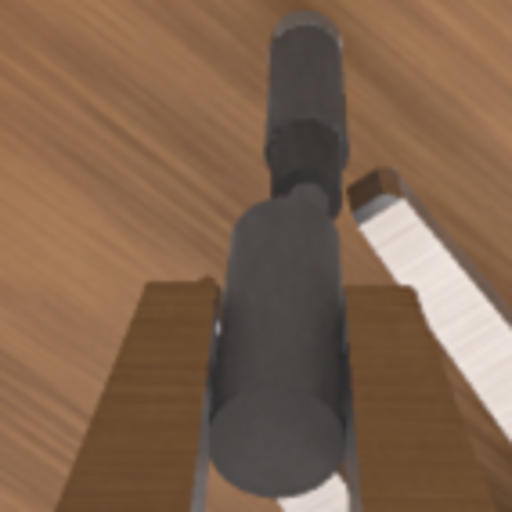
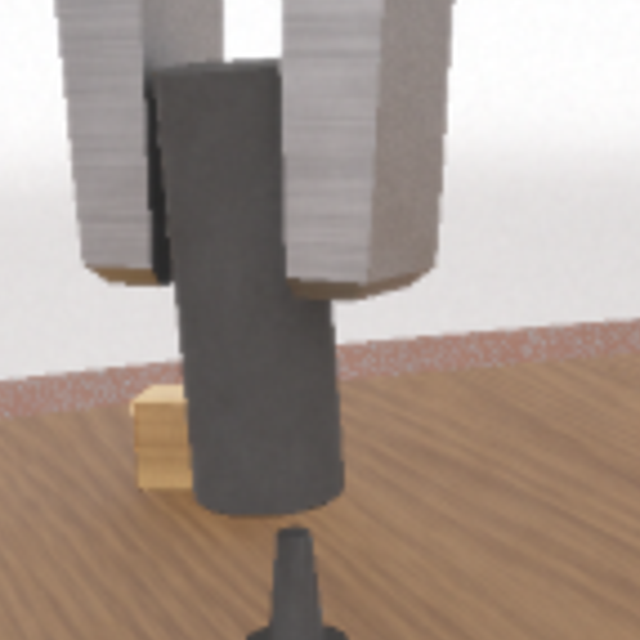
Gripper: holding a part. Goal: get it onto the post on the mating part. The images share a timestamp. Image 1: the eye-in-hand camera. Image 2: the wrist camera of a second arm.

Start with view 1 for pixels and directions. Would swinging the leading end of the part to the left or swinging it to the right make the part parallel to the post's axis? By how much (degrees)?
1° left
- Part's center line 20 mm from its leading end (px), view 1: [280, 346]
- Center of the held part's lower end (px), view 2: [269, 493]
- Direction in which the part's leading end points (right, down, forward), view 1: [0.02, -0.44, 0.90]
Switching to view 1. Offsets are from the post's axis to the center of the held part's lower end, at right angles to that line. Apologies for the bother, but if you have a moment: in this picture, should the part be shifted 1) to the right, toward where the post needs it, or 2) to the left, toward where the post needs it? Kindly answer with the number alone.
1
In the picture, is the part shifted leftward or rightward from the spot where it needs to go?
It's shifted leftward.
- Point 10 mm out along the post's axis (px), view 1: [307, 278]
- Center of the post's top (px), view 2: [293, 531]
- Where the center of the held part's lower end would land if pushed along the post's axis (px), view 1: [285, 233]
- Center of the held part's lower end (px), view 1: [285, 244]
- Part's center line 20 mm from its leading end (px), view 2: [250, 256]
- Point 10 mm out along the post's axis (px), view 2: [290, 414]
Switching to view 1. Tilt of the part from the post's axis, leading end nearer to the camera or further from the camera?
Nearer
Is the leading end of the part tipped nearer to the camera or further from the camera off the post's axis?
Nearer
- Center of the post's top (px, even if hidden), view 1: [307, 236]
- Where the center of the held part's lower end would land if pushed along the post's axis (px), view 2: [270, 526]
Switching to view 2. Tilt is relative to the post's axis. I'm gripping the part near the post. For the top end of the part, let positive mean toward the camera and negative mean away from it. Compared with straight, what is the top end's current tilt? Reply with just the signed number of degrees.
2
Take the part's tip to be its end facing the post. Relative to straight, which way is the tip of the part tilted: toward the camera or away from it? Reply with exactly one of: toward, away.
away
